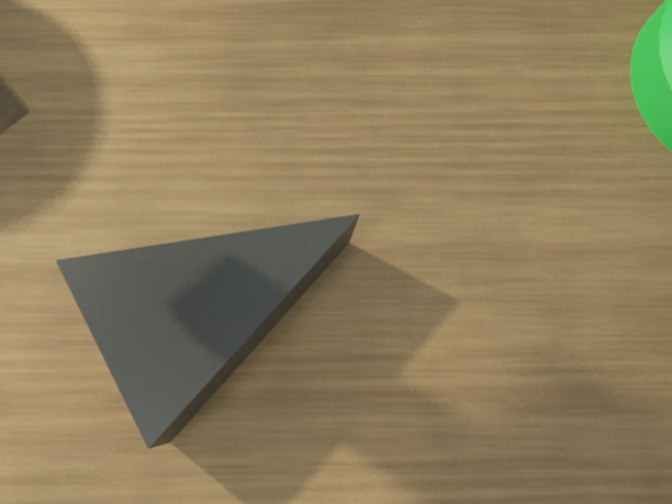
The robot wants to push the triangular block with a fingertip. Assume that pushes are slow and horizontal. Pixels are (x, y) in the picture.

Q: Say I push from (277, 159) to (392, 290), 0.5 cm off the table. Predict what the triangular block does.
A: It slides, and turns clockwise by about 25° (seen from above).
